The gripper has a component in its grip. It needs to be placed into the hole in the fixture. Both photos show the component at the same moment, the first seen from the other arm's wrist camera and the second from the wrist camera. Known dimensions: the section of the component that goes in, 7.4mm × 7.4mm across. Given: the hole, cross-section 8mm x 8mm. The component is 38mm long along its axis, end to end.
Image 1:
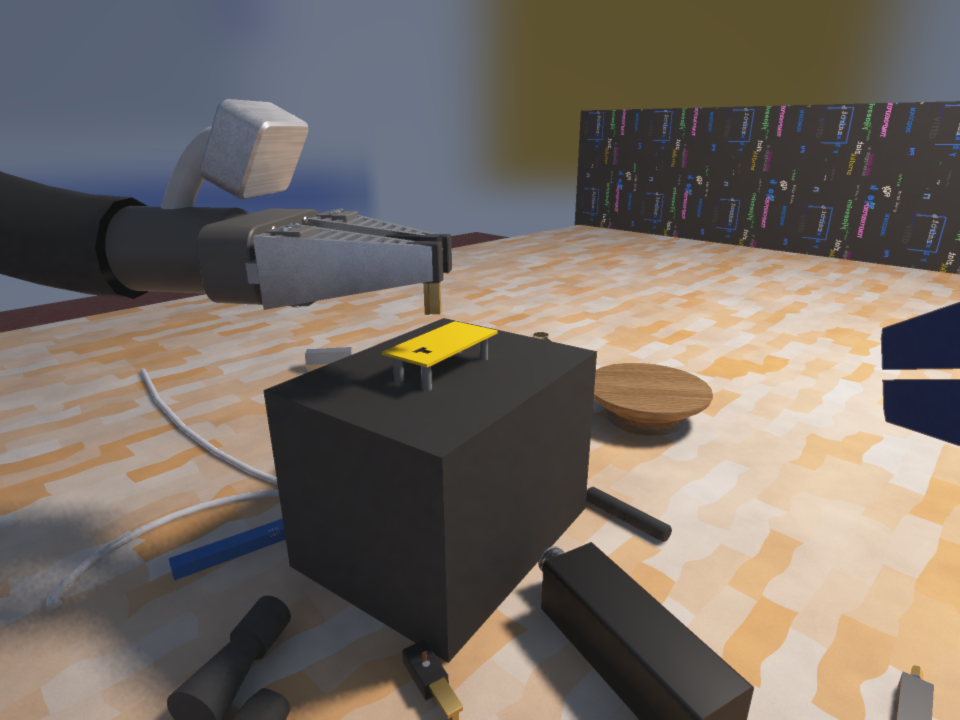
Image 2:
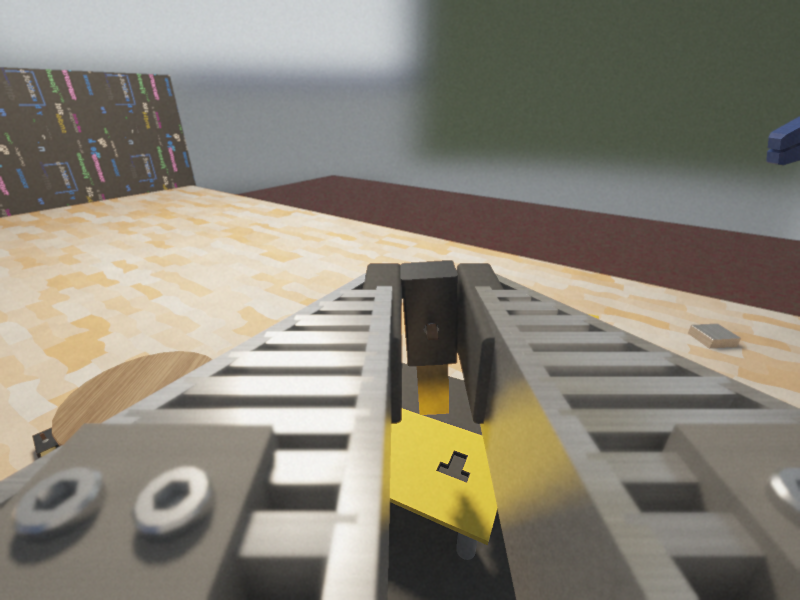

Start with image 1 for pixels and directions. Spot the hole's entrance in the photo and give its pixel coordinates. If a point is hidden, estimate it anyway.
(423, 350)

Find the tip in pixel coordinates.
(433, 313)

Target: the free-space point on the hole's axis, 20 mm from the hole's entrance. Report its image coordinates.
(422, 312)

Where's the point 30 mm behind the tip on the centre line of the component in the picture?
(431, 253)

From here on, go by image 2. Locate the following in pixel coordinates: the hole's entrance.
(456, 464)

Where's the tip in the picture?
(433, 404)

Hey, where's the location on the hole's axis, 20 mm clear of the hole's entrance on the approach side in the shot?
(461, 408)

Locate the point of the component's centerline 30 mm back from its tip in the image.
(429, 303)

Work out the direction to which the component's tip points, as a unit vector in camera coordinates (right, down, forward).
[0.07, 0.87, 0.48]

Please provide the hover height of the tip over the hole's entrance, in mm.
17.7 mm

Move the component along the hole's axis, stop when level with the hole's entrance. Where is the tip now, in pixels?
(430, 452)

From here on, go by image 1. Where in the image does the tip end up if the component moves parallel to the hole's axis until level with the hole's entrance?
(434, 346)

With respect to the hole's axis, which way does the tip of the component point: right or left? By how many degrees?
0 degrees

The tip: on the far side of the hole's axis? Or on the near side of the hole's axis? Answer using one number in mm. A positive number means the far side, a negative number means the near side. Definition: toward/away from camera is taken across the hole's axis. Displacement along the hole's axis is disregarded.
5.4

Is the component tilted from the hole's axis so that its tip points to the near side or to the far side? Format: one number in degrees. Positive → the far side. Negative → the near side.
-4

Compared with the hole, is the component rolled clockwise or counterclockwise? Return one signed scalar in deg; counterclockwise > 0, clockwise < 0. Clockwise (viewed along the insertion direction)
25

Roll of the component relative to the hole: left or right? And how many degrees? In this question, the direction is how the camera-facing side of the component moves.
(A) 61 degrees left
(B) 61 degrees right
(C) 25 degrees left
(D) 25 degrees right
D

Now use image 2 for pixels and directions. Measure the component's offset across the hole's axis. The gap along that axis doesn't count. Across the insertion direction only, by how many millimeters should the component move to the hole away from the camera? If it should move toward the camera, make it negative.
-2.9 mm

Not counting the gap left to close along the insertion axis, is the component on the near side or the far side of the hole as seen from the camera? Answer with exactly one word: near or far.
far
